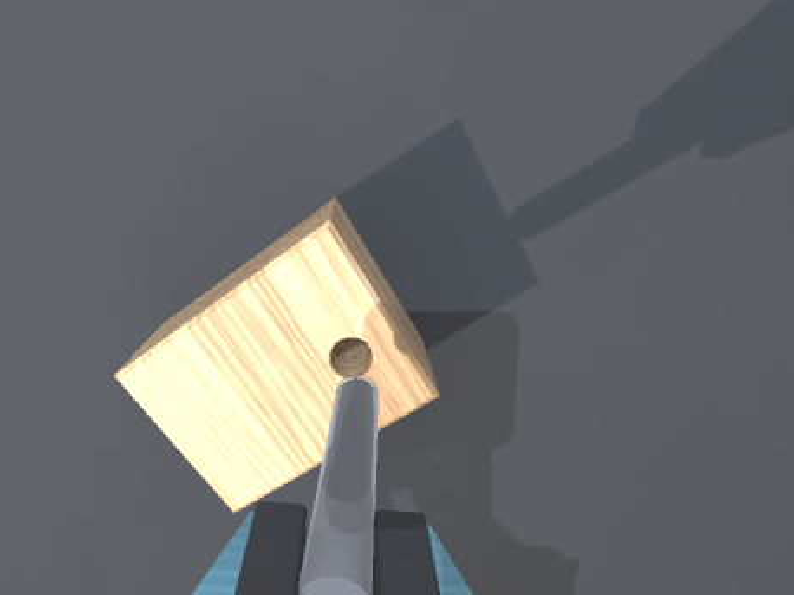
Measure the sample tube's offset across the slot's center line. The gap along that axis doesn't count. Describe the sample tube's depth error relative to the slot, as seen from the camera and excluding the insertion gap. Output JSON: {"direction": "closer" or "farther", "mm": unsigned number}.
{"direction": "farther", "mm": 1.7}
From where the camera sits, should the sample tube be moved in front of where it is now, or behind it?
in front
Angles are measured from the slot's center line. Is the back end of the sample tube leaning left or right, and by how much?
Left, 3°
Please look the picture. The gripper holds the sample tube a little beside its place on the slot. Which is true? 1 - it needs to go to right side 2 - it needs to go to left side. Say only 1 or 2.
2
